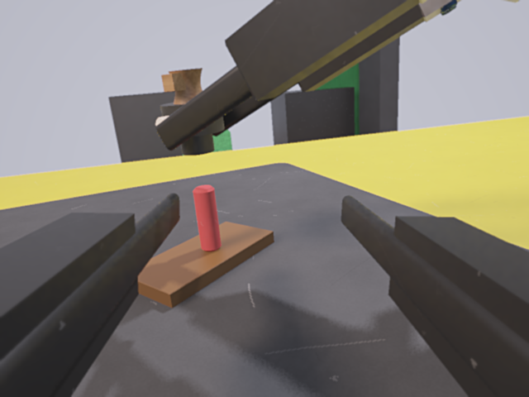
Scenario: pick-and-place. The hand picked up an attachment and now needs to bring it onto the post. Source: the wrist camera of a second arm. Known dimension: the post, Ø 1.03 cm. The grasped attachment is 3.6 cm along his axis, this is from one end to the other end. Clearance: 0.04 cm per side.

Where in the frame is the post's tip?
(203, 187)
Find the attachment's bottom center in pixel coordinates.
(198, 152)
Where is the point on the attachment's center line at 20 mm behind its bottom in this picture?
(191, 108)
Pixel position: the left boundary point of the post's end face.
(195, 188)
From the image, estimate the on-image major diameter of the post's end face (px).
16
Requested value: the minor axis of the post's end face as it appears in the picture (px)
4
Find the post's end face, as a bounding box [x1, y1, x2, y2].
[195, 185, 211, 189]
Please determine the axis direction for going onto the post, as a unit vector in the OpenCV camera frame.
[0.08, 0.95, 0.30]
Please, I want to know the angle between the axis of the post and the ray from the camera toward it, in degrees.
75
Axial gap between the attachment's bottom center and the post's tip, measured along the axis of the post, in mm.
18 mm
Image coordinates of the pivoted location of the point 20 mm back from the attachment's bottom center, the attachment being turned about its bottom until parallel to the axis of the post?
(192, 107)
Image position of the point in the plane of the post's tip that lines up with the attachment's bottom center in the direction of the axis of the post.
(203, 190)
